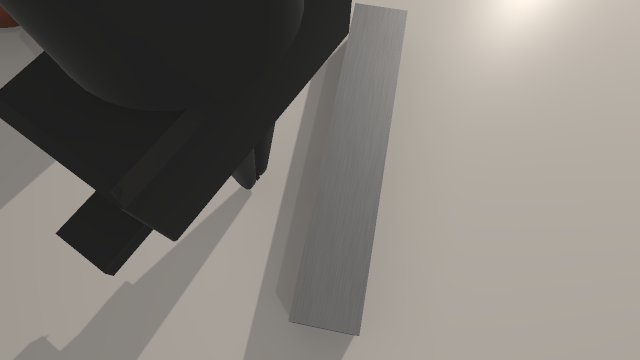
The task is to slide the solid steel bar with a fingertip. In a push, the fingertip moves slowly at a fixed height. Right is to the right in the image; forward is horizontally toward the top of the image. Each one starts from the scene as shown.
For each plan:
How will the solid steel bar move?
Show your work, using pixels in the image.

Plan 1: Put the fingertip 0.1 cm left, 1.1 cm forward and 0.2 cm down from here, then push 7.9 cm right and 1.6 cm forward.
Center of mass: (354, 153)
Path: (253, 157) to (408, 128)
Looking along the push, its line passes 1.1 cm left of the center of mass.
Pushing on the left turns it clockwise.
Answer: It slides, and turns clockwise by about 30° (seen from above).

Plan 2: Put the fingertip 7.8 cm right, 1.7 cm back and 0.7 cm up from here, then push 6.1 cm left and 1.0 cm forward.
Center of mass: (354, 153)
Path: (420, 204) to (287, 183)
Looking along the push, its line passes 2.1 cm left of the center of mass.
Pushing on the left turns it clockwise.
Answer: It slides, and turns clockwise by about 30° (seen from above).

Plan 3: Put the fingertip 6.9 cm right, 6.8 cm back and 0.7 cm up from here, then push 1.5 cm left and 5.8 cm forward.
Center of mass: (354, 153)
Path: (410, 324) to (366, 190)
Looking along the push, its line passes 0.1 cm left of the center of mass.
The fingertip meets that side 64° from head-on, so it slides along it, and the force ends up left of the center of mass.
That turns it clockwise.
Answer: It slides, and turns clockwise by about 10° (seen from above).

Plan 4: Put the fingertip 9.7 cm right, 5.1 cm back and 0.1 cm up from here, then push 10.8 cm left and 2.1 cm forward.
Center of mass: (354, 153)
Path: (468, 282) to (226, 235)
Looking along the push, its line passes 5.0 cm left of the center of mass.
Pushing on the left turns it clockwise.
Answer: It slides, and turns clockwise by about 40° (seen from above).
